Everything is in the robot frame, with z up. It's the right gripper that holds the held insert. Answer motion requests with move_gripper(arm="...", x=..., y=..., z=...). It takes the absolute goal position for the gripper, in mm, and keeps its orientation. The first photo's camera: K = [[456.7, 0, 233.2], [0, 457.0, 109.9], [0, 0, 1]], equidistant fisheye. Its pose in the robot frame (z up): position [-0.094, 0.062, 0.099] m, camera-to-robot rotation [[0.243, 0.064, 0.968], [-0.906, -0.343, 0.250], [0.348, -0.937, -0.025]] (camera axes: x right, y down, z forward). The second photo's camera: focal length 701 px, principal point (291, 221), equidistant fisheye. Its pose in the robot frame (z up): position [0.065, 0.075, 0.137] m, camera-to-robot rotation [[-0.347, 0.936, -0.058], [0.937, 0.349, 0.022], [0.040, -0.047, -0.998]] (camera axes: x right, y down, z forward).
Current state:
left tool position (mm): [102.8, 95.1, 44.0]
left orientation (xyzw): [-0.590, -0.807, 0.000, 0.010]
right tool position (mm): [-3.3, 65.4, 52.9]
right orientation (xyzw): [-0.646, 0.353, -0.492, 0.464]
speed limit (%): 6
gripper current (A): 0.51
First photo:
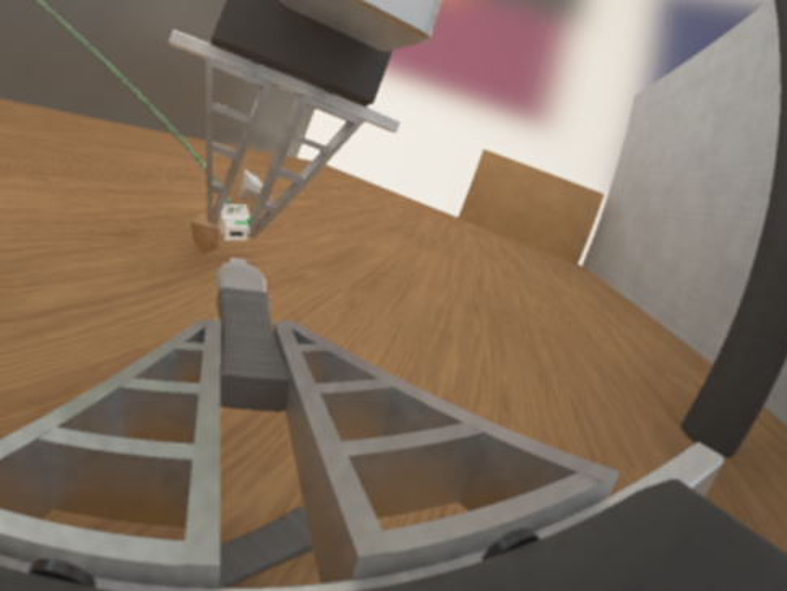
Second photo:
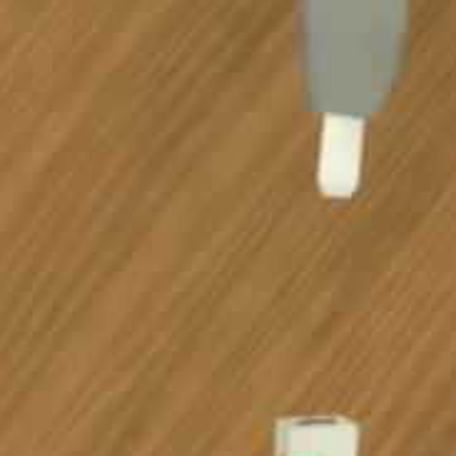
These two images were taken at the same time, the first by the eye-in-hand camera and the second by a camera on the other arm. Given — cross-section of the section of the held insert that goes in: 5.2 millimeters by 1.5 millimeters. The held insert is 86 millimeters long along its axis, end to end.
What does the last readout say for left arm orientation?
[-0.590, -0.807, 0.000, 0.010]
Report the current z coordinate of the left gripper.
44.0 mm
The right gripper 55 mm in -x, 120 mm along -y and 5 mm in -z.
move_gripper(arm="right", x=-58.3, y=-54.6, z=47.9)
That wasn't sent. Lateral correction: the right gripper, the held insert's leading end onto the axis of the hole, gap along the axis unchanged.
move_gripper(arm="right", x=-3.0, y=64.5, z=53.4)
